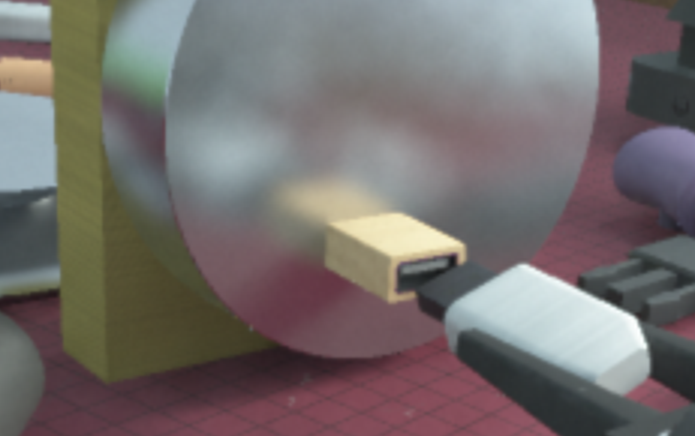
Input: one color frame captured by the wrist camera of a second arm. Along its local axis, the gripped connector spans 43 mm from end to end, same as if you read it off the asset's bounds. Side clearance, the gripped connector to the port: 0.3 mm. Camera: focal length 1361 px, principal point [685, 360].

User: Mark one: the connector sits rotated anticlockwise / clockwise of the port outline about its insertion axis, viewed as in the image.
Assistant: anticlockwise
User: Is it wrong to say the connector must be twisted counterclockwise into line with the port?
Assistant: Yes
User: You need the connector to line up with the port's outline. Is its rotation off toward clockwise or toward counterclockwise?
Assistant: It's off toward counterclockwise.
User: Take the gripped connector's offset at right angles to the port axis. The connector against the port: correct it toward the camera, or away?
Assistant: toward the camera
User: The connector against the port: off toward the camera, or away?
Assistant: away
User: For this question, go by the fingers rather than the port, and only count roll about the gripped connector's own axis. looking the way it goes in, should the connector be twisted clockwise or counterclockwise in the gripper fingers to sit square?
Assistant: clockwise
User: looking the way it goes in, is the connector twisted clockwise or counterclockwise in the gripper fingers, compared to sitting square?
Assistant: counterclockwise
